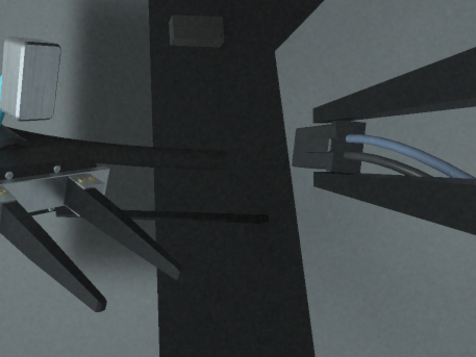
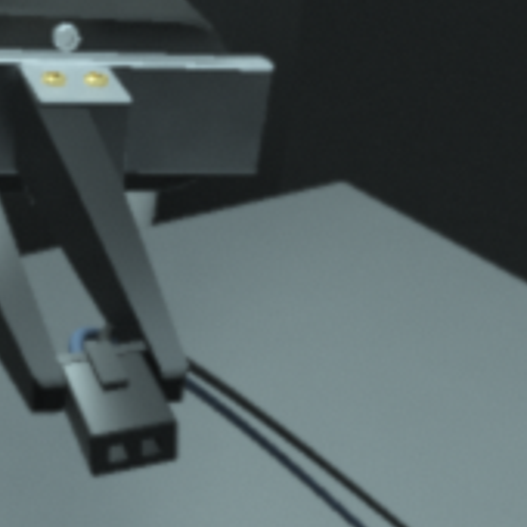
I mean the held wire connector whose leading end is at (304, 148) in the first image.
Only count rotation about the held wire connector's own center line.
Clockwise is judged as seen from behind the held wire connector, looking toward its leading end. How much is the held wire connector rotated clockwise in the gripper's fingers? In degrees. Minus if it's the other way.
6.9
